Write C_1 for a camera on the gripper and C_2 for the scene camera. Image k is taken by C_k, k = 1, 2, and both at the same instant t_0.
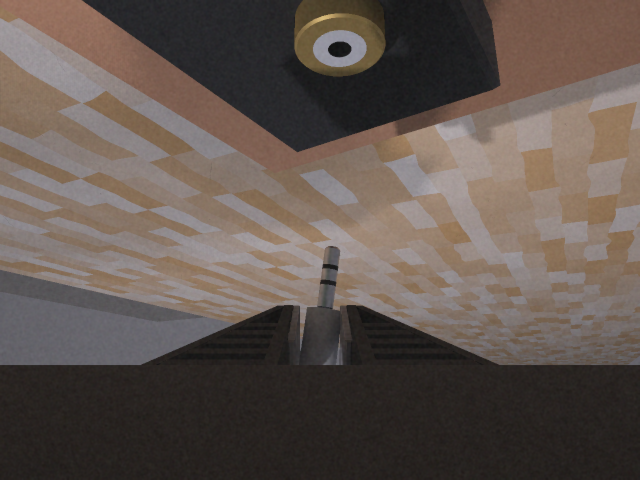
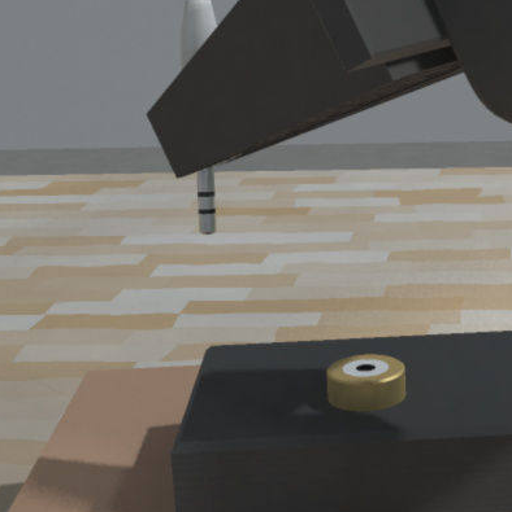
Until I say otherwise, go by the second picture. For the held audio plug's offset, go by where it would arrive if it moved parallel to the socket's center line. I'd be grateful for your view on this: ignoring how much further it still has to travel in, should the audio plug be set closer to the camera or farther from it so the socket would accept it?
closer
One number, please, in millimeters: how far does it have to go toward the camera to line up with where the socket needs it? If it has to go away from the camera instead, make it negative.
+22.8 mm
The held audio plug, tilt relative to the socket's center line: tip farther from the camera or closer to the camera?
closer
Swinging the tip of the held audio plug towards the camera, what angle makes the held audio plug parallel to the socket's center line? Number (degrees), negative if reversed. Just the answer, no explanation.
-9
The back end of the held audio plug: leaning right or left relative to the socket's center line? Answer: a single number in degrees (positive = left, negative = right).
-1
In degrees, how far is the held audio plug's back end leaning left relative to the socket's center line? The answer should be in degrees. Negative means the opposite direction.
-1
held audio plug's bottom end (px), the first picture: [332, 247]
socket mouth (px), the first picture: [339, 49]
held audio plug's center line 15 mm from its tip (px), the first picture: [324, 314]
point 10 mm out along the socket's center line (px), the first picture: [340, 101]
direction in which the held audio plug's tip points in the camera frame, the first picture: [0.13, -0.96, 0.24]
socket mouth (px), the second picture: [365, 368]
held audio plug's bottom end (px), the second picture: [208, 233]
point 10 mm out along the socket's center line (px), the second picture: [363, 319]
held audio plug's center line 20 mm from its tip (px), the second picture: [203, 135]
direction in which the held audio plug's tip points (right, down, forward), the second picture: [0.03, 1.00, 0.07]
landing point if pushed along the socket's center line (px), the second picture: [215, 339]
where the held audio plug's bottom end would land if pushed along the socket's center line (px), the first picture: [332, 155]
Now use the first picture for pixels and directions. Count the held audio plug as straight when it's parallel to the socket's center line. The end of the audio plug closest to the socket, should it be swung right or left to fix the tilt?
It should be swung left.
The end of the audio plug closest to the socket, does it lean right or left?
It leans right.
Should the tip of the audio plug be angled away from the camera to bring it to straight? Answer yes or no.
yes
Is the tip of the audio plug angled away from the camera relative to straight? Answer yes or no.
no
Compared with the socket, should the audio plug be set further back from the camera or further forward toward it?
Further forward
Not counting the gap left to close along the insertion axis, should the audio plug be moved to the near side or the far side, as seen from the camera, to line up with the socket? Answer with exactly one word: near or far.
near
